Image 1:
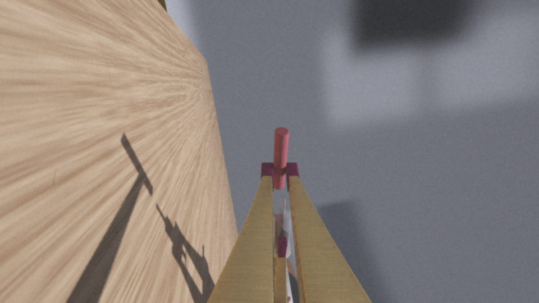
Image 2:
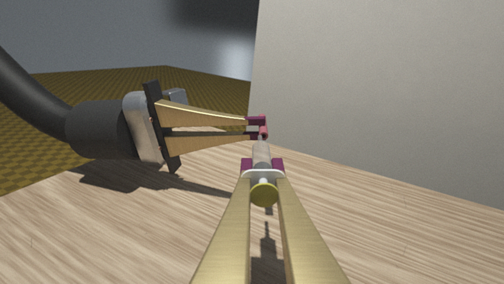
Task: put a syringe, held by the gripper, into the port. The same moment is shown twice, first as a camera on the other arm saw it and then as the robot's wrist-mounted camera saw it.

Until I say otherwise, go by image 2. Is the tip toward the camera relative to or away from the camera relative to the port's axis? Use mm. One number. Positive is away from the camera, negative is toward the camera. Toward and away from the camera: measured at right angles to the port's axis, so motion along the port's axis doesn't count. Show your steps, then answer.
Image 2: tip at [259, 136], port at [263, 136]
Image 1: tip at [283, 197], port at [278, 185]
Let g be the gap along the axis, d the offset away from image 2's camera, and s the offset to the right in image 2
s ≈ -3.7 mm
In image 2 it looks 0.0 mm out along the axis: 0.44 g + 0.9 d + 0.02 s = 0.0
In image 1 it looks 8.3 mm out along the axis: 0.66 g + 0.06 d - 0.75 s = 8.3
Solving: g = 8.8 mm, d = -4.2 mm
So: -4.2
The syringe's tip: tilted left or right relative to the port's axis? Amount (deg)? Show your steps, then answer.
Tip at [259, 136]
50 mm back along its center line: [262, 165]
If it were straight, that would be at [261, 167]
The difference has a component of 0.4 px right
At about 1.38 px/mm, that's 0.4 / 1.38 = 0.3 mm
Its rear end leans asin(0.3 / 50) = 0° that way
So: 0 degrees
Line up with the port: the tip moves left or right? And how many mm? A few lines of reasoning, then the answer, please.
Tip at [259, 136], port at [263, 136]
Gap along the axis ≈ 8.8 mm
Pushed straight in, it lands at [259, 132]
Its miss has a component of 3.9 px left
Scale that way ≈ 1.05 px/mm
Offset = 3.9 / 1.05 = 3.7 mm
So: Right, 3.7 mm
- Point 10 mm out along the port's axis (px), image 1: [277, 194]
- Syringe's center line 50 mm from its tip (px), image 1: [281, 232]
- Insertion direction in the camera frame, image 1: [0.02, -0.76, -0.65]
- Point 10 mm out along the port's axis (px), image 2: [264, 140]
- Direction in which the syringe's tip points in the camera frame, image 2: [0.00, -0.44, 0.90]
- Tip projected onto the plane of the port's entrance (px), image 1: [284, 189]
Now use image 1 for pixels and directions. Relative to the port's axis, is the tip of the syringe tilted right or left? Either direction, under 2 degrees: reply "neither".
neither
